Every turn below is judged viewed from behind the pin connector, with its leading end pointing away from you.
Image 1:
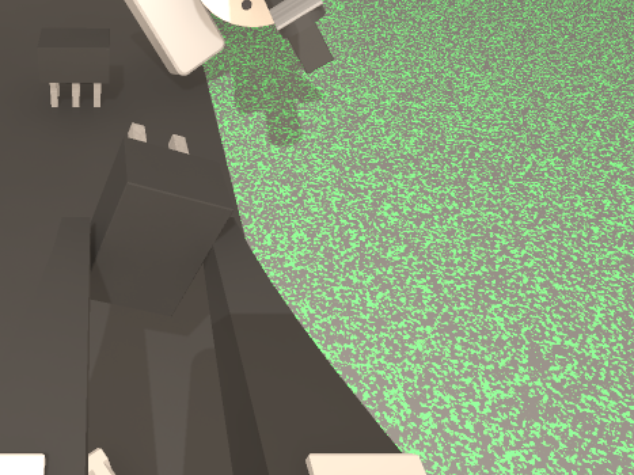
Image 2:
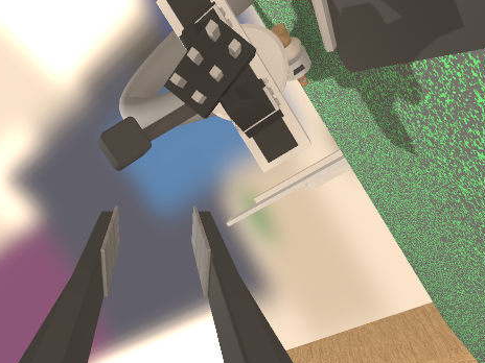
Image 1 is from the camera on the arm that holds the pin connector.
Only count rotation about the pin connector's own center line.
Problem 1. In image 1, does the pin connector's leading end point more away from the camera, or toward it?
Away
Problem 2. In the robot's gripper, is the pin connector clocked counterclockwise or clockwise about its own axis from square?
Clockwise
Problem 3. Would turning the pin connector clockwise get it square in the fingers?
No
